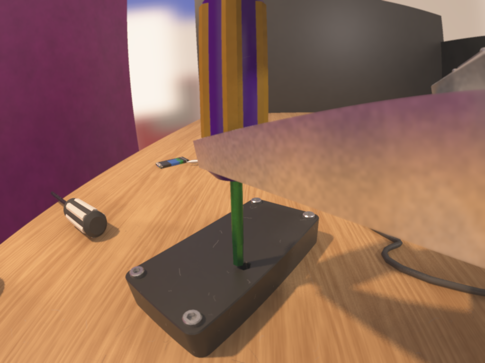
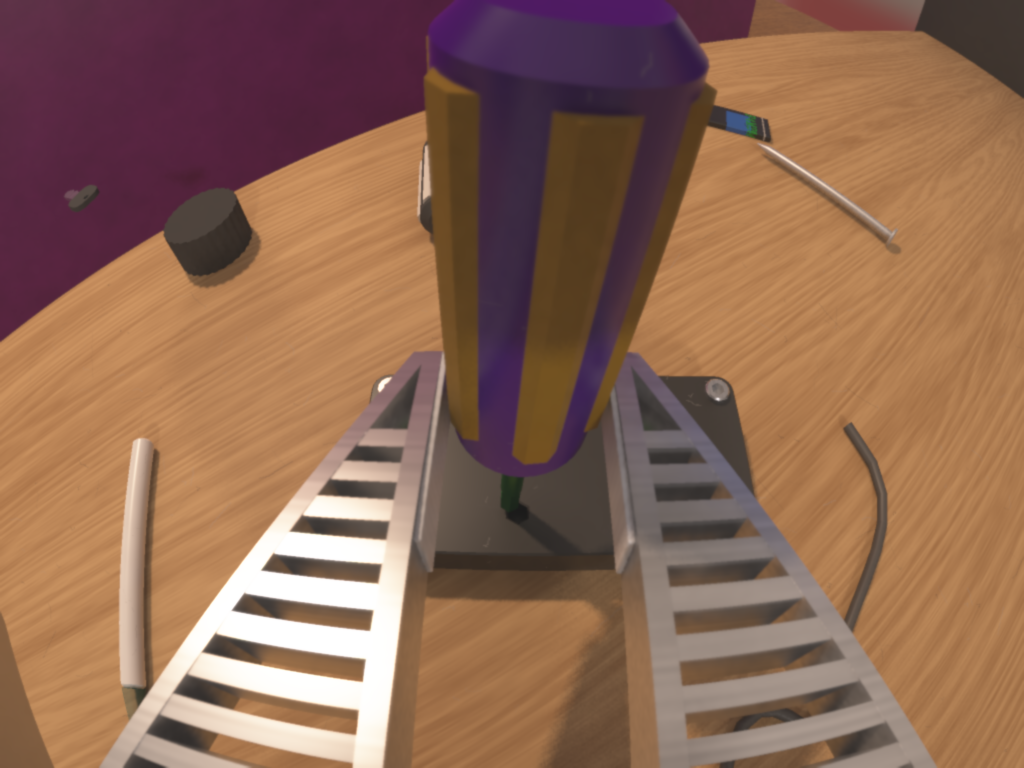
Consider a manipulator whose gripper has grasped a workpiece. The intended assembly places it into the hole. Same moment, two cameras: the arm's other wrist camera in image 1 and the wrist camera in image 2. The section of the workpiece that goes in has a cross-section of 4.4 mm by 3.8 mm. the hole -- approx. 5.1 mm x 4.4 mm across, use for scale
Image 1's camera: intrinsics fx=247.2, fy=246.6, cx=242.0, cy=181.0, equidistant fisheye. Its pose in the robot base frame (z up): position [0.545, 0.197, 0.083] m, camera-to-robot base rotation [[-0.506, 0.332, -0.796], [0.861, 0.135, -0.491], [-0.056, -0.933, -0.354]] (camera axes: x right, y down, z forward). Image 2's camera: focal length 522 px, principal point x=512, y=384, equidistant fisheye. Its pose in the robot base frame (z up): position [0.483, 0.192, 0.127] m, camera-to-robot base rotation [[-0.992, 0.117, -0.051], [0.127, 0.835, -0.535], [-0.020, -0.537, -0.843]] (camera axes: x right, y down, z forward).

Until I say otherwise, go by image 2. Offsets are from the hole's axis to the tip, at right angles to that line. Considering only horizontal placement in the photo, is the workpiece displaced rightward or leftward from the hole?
It's displaced leftward.
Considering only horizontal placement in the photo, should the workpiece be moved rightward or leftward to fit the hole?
It should be moved rightward.
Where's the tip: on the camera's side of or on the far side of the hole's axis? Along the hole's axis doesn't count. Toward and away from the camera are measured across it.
Far side
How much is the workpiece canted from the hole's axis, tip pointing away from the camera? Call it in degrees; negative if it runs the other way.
0
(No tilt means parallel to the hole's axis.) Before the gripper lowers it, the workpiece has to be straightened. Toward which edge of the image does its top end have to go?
Left
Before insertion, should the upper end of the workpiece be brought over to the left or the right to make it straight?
left
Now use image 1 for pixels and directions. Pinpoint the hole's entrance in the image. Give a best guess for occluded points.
x=244, y=265
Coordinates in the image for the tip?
x=238, y=263
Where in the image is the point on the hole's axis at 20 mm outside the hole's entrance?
x=241, y=224
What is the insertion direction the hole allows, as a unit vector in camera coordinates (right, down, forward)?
[0.06, 0.93, 0.35]
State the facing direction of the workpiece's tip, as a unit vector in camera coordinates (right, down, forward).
[0.02, 0.95, 0.30]
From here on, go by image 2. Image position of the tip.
x=509, y=503
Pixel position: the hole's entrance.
x=517, y=512
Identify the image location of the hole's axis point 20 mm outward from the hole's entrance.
x=516, y=478
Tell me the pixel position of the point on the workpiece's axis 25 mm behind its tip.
x=515, y=455
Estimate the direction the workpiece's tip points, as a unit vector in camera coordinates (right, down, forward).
[-0.05, 0.54, 0.84]
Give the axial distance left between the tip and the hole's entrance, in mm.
2
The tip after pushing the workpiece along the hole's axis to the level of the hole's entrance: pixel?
x=509, y=505
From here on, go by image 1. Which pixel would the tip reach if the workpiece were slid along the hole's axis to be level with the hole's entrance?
x=238, y=266
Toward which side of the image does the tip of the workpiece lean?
Left
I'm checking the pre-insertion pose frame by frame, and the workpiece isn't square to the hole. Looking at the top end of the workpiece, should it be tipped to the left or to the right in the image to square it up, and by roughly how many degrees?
To the left, about 2°
